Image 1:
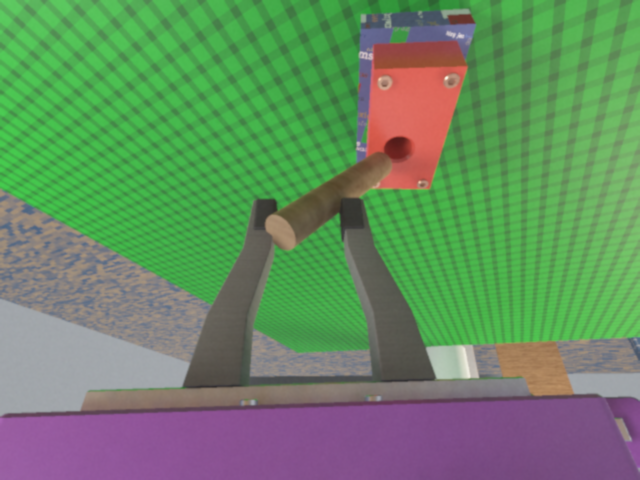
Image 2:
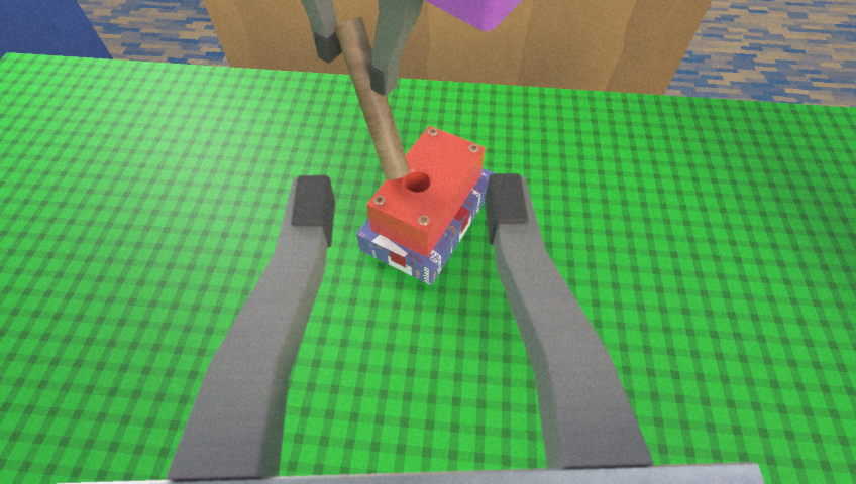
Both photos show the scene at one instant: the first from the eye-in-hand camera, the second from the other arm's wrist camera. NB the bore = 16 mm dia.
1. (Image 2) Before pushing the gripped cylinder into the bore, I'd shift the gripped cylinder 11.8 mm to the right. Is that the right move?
No. Swing the gripped cylinder's back end 14° to the right and 32° nearer to the camera, pivoting on its tip. Then make that move, and guide it straight in.
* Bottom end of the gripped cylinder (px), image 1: (379, 165)
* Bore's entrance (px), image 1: (397, 149)
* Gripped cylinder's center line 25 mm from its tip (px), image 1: (358, 179)
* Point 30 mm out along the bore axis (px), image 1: (401, 187)
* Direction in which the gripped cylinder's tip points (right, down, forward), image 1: [0.58, -0.47, 0.66]
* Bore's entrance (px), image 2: (417, 180)
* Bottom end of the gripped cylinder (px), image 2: (397, 174)
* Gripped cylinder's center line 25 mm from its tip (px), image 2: (384, 134)
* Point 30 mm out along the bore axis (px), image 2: (416, 144)
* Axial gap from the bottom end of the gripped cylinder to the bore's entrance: 5.6 mm
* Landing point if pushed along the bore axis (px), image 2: (398, 181)
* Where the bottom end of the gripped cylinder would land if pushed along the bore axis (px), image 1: (379, 158)
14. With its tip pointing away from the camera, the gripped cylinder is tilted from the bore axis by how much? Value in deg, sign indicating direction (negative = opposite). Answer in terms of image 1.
24
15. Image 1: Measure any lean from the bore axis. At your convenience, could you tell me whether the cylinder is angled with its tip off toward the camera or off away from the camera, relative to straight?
Away
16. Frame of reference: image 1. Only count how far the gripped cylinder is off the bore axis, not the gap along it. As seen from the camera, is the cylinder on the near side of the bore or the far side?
far
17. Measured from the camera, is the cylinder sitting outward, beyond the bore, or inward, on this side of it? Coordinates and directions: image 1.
Outward
